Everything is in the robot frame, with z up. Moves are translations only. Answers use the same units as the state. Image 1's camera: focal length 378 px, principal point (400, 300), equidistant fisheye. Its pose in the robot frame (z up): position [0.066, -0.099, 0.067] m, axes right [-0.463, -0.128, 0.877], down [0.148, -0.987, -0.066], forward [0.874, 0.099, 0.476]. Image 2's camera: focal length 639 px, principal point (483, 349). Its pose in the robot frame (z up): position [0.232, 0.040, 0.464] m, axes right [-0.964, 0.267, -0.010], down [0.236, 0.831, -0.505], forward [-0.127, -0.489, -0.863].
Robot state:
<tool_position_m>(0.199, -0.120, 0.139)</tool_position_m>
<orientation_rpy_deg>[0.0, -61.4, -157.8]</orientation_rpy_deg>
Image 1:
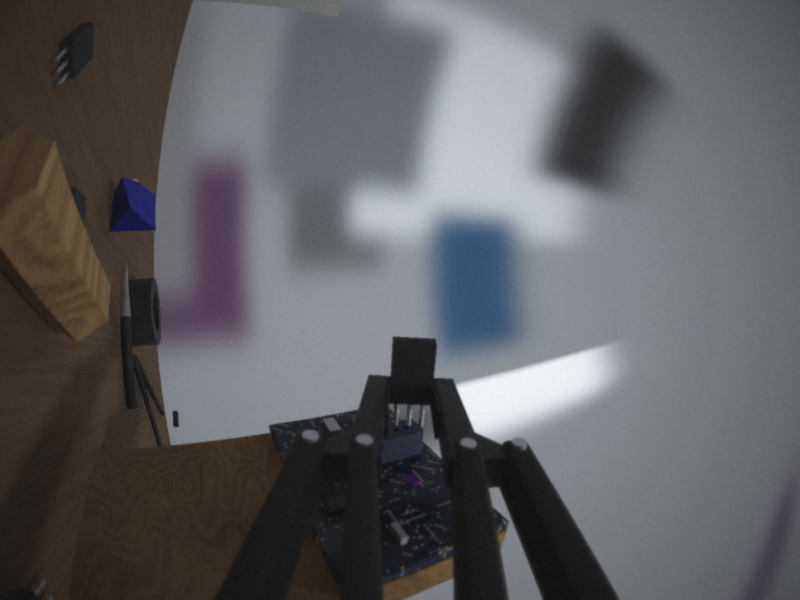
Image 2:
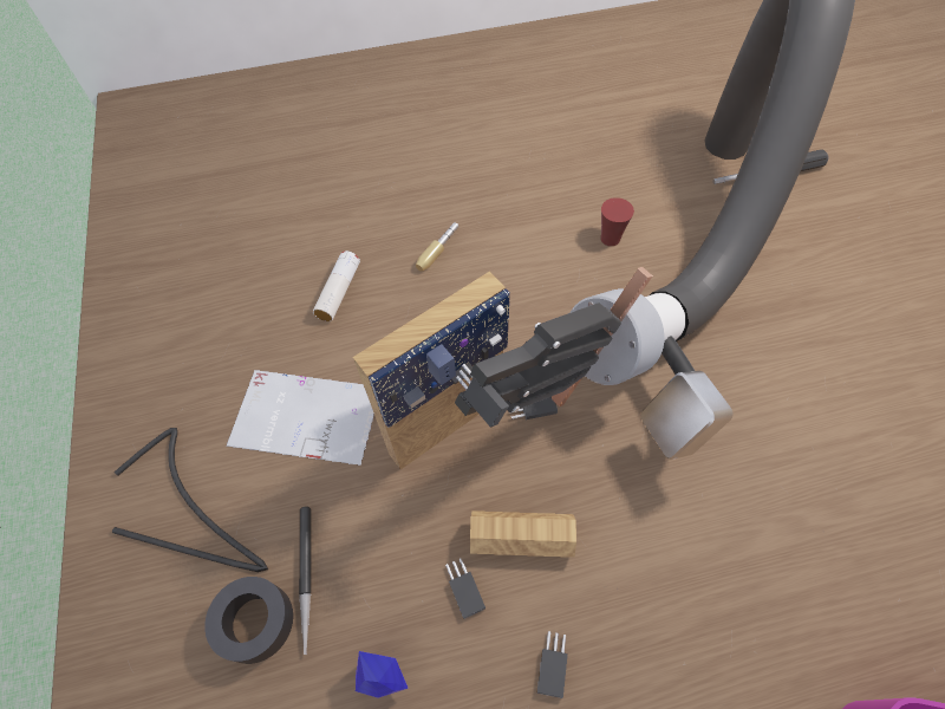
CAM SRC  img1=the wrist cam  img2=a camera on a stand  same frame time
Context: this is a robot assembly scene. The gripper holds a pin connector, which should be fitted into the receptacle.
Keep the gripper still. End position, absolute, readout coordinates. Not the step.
(0.199, -0.120, 0.139)
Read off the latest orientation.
[0.0, -61.4, -157.8]
